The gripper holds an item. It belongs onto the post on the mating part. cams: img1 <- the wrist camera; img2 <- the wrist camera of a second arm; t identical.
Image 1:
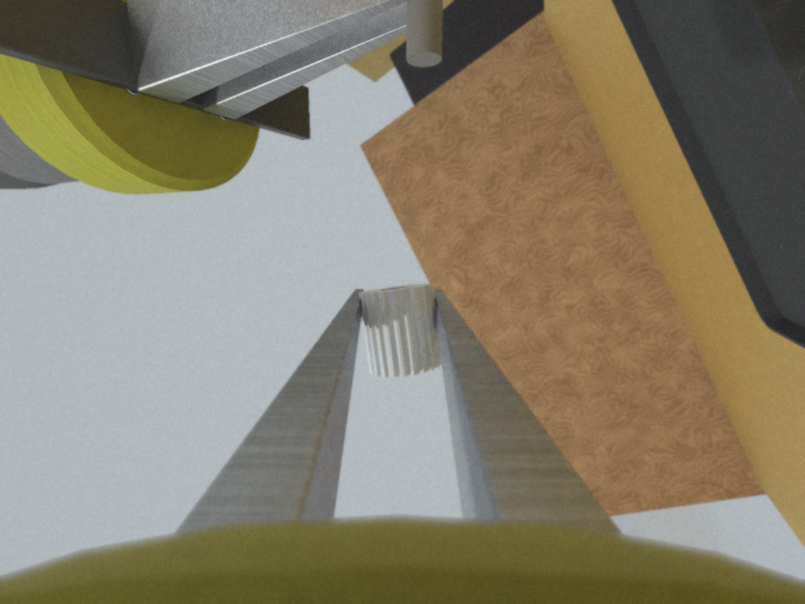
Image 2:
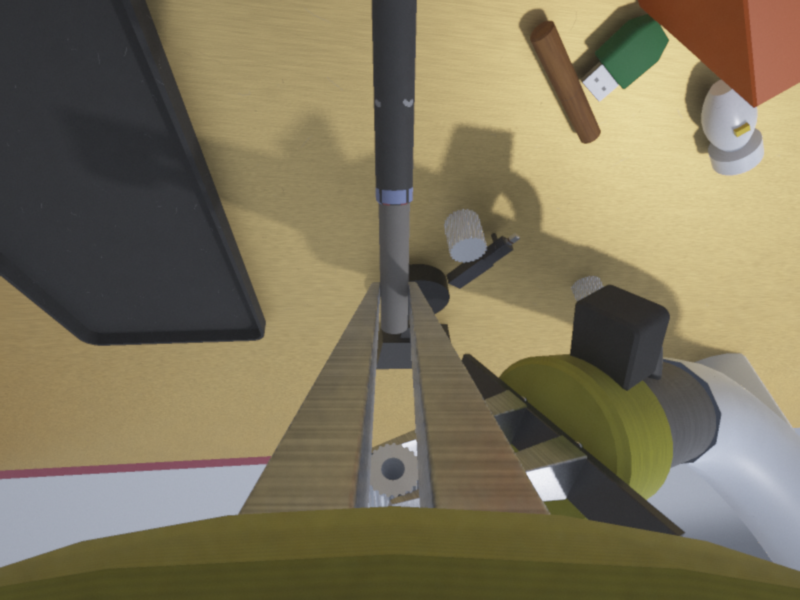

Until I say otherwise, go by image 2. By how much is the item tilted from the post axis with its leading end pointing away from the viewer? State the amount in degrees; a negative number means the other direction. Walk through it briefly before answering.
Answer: Leading end at (393, 468)
20 mm back along its center line: (394, 495)
If it were straight, that would be at (393, 502)
The difference has a component of 7.3 px away from the viewer
At about 2.31 px/mm, that's 7.3 / 2.31 = 3.2 mm
Its rear end leans asin(3.2 / 20) = 9° that way, so its leading end points toward the viewer
Final answer: -9
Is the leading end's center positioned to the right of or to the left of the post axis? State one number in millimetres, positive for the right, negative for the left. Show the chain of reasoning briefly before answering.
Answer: Leading end at (393, 468), post at (394, 326)
Gap along the axis ≈ 57.2 mm
Pushed straight on, it lands at (392, 341)
Its miss has a component of 1.4 px to the left
Scale that way ≈ 3.2 px/mm
Offset = 1.4 / 3.2 = 0.4 mm
Final answer: -0.4
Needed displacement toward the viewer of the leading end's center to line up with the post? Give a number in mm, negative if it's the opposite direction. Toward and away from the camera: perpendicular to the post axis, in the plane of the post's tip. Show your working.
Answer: Image 2: leading end at (393, 468), post at (394, 326)
Image 1: leading end at (395, 288), post at (424, 59)
Let g be the gap along the axis, d the offset away from image 2's camera, and s the offset to the right in image 2
s ≈ -0.5 mm
In image 2 it looks 52.9 mm out along the axis: 0.85 g - 0.53 d = 52.9
In image 1 it looks -7.2 mm across the axis (right is positive): 0.91 d - 0.42 s = -7.2
Solving: g = 57.2 mm, d = -8.1 mm
Final answer: -8.1
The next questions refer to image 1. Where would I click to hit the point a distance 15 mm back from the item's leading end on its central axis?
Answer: (402, 339)
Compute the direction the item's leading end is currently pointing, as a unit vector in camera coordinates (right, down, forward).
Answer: [-0.13, -0.99, -0.09]
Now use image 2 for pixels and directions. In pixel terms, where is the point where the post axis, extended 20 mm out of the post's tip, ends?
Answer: (394, 375)
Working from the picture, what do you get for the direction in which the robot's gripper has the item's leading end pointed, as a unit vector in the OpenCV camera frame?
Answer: [-0.02, -0.80, -0.60]
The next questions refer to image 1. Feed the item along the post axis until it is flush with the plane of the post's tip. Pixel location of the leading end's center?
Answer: (395, 67)
